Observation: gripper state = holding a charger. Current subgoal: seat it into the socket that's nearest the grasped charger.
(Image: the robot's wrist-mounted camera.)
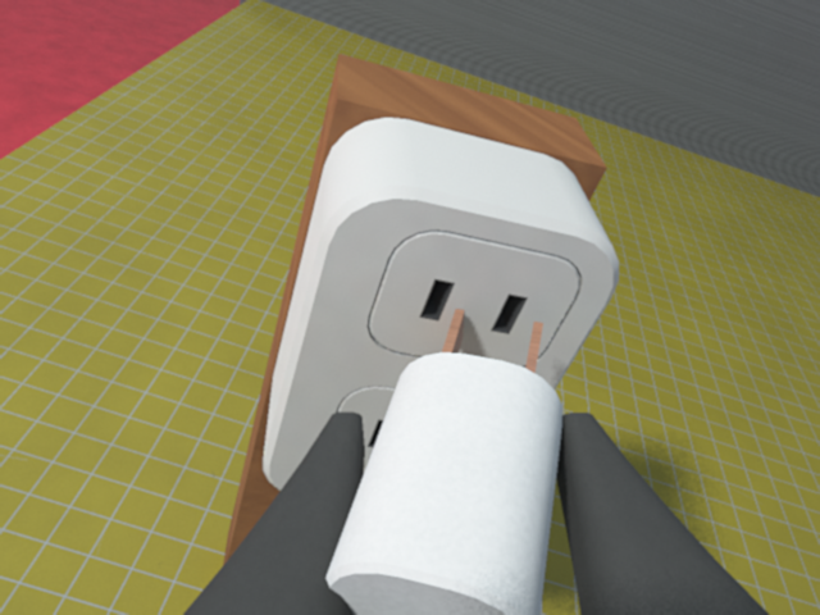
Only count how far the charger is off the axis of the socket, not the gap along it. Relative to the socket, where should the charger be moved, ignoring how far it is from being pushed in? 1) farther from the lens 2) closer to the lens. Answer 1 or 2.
2
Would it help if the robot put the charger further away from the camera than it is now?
No
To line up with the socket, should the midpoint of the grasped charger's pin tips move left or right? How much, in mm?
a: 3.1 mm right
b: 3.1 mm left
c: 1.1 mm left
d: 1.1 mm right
b
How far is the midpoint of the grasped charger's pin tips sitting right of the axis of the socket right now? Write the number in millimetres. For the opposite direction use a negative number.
3.1
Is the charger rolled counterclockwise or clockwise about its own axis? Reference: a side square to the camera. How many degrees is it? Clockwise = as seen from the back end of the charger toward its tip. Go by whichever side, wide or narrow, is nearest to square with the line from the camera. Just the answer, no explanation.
Counterclockwise, 5 deg
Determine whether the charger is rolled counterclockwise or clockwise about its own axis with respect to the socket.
Counterclockwise
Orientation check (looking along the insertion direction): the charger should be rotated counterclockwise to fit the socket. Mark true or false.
False
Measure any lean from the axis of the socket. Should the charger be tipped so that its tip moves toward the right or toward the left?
Its tip should move toward the left.
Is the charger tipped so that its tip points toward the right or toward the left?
Its tip points toward the right.
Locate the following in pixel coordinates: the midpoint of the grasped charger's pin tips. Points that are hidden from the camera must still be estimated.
(497, 328)
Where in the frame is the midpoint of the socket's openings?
(473, 307)
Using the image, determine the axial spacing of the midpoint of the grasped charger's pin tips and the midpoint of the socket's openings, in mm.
2.4 mm
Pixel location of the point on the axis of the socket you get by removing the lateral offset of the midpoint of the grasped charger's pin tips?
(475, 317)
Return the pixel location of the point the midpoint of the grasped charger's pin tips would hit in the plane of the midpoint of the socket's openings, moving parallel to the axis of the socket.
(495, 319)
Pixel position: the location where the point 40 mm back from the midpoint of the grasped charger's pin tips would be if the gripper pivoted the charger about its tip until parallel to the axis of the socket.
(555, 549)
